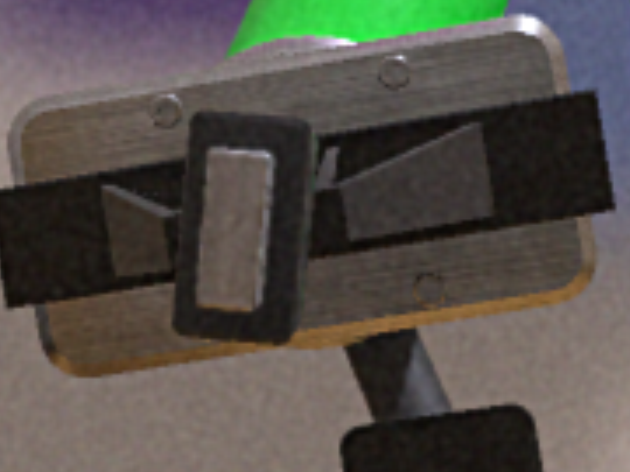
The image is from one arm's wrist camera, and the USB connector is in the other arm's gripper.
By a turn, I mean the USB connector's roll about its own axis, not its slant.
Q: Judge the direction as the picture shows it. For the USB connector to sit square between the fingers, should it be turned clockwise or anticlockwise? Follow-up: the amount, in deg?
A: anticlockwise, 14°
